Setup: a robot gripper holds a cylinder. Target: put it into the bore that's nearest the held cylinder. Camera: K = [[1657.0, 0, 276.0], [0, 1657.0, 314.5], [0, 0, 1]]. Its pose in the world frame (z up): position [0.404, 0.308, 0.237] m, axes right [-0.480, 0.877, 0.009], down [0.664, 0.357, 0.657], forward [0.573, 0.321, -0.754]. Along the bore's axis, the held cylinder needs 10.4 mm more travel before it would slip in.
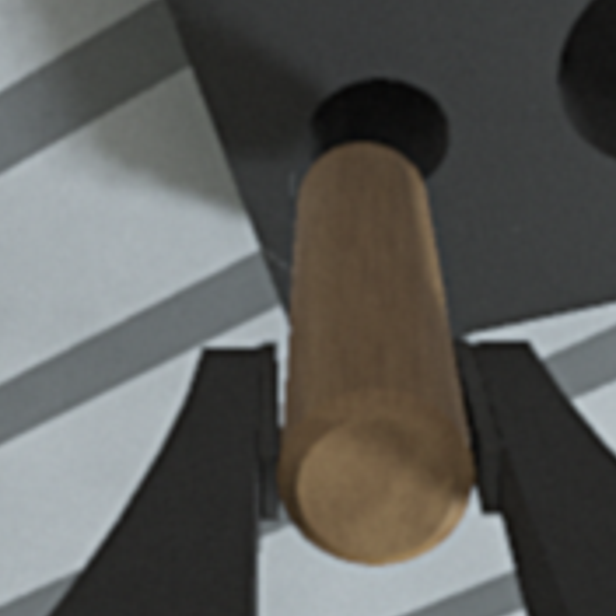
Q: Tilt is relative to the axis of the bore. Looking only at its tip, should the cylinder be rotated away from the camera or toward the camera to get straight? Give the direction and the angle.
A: Toward the camera, 21°

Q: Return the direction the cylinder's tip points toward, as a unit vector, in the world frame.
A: [0.29, 0.21, -0.94]
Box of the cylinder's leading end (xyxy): [312, 154, 411, 248]
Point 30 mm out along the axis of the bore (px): (389, 268)

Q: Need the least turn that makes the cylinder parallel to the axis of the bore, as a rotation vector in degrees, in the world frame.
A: [-12, 17, 0]
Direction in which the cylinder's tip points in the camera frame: [0.03, -0.35, 0.94]
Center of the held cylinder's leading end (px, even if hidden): (361, 202)
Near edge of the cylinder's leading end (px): (357, 154)
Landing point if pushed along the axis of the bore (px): (358, 159)

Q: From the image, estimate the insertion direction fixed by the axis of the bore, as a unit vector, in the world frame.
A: [0.00, 0.00, -1.00]

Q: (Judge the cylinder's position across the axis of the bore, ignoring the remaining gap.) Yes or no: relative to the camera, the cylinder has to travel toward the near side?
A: Yes
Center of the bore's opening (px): (377, 139)

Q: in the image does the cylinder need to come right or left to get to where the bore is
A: right

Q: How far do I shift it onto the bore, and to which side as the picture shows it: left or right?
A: 3.1 mm to the right
